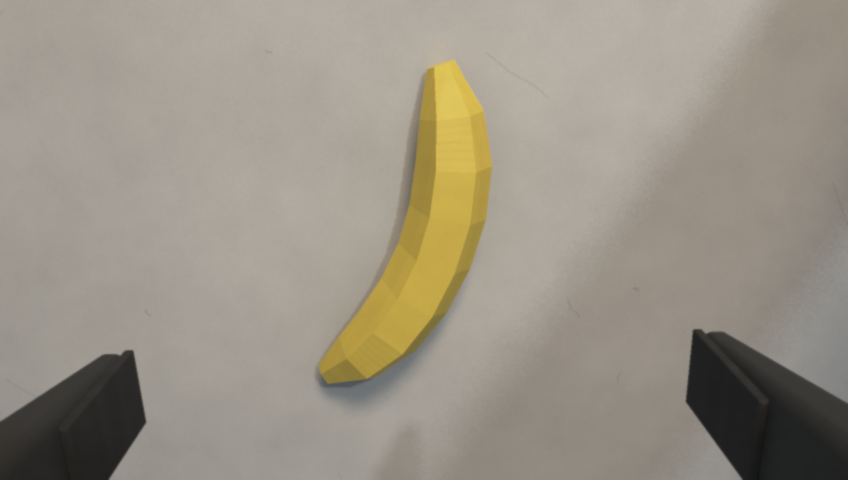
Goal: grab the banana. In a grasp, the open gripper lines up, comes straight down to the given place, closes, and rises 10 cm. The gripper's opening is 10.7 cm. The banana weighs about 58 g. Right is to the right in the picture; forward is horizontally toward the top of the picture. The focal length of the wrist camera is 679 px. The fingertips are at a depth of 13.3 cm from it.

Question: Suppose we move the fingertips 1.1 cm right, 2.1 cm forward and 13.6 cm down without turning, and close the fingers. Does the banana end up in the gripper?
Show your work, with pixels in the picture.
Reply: Open fingertips: [300, 152] and [583, 142]
Their height above the table: 0.7 cm
Way in: clear.
The fingers overlap it by 1.8 cm from their tips.
Width at the pads: 2.8 cm
Once gripped, the pads press on it head-on.
Weight: about 58 g
Center of mass: [421, 250], 3.9 cm horizontally from the middle of where it's gripped
The pads can hold that.
Answer: Yes.
